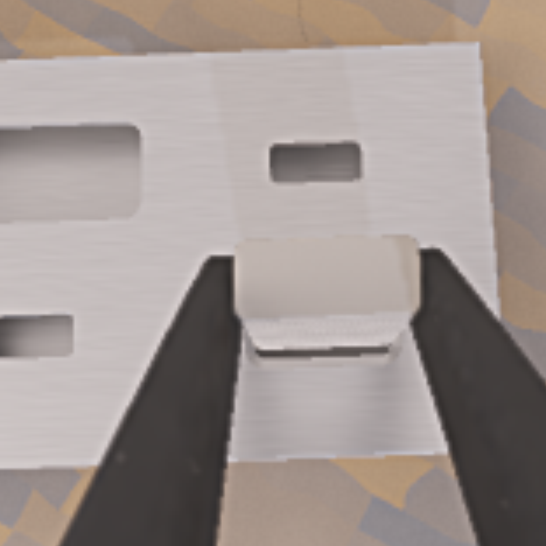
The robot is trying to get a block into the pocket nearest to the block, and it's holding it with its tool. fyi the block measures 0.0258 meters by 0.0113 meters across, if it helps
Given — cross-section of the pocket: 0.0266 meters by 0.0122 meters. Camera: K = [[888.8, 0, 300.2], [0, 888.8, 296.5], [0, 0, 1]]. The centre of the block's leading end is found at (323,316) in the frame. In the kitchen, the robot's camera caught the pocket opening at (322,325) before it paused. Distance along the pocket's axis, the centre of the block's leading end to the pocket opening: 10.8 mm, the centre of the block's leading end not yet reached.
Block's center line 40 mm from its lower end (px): (327,277)
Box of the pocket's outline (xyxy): [253, 292, 392, 359]
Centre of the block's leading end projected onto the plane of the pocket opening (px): (322,325)

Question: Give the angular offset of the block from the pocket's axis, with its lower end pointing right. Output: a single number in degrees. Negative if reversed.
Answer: 0

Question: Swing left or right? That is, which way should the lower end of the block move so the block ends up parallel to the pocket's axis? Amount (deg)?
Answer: 0°

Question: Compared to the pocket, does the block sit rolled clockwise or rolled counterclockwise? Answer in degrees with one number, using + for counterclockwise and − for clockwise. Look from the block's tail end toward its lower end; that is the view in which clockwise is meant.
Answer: 0

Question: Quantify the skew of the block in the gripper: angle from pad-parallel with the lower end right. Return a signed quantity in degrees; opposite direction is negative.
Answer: 0
